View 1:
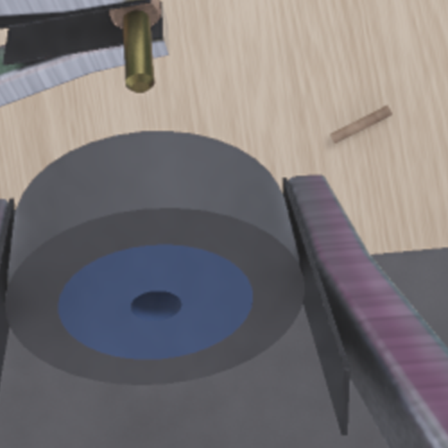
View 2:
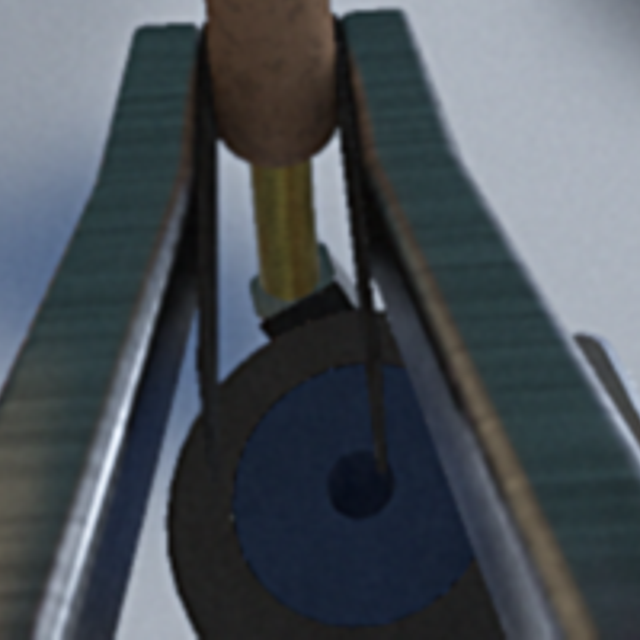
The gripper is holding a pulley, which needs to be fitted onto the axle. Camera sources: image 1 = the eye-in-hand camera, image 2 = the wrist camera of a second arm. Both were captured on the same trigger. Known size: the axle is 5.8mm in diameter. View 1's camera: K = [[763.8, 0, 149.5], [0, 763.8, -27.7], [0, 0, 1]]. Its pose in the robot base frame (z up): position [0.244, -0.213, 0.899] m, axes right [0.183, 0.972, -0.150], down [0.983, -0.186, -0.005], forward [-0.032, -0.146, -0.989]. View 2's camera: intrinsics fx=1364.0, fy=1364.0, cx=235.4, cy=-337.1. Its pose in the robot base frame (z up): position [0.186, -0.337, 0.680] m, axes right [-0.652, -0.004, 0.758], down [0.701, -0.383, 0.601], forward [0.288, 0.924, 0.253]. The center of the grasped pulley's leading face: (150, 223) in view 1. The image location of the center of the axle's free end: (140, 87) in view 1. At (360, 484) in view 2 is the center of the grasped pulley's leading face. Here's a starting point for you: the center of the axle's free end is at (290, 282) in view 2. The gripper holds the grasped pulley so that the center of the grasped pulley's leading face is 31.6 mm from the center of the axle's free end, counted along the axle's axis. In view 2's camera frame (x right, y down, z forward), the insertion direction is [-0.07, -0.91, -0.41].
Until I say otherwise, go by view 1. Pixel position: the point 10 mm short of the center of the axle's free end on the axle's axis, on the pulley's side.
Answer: (142, 130)
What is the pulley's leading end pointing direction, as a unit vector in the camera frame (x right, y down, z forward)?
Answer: [-0.05, -0.56, 0.83]
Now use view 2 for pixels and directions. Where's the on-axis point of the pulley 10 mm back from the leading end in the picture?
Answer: (377, 539)
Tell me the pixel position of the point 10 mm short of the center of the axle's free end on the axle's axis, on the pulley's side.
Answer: (295, 356)
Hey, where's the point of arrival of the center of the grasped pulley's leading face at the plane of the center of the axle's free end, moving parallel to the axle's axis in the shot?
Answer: (348, 266)
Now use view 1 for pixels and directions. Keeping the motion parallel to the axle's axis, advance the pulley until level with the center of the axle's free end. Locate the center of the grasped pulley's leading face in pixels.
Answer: (140, 68)
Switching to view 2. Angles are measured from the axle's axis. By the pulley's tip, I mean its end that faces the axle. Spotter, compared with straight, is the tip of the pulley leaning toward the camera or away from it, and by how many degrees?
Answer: Toward the camera, 2°
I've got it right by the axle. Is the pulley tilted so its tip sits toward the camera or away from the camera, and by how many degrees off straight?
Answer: Tip toward the camera, 2°
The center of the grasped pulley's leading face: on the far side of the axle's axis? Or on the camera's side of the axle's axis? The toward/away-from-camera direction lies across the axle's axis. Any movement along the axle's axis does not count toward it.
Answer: far side
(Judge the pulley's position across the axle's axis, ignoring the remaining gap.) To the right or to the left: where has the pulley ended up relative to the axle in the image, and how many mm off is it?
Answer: To the right, 6 mm
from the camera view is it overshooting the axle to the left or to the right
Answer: to the right
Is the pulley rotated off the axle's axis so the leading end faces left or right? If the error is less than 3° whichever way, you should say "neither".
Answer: left
